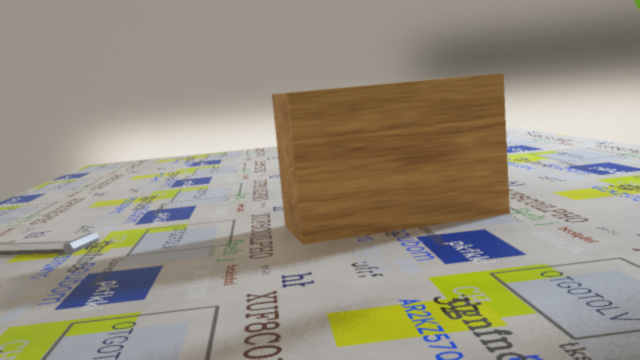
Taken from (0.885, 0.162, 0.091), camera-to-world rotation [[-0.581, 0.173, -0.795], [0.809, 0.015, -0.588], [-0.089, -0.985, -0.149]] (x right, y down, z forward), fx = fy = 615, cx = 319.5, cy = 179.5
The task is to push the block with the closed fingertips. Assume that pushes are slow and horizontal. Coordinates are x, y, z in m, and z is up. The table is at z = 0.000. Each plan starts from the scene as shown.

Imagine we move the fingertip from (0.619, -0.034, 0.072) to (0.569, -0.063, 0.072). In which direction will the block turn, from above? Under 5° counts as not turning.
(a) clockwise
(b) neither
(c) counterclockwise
a

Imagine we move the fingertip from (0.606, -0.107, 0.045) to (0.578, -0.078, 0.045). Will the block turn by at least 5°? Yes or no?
No

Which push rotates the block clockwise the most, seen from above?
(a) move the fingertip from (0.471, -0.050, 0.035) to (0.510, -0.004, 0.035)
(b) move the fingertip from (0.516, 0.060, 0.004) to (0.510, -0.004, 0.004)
(a)
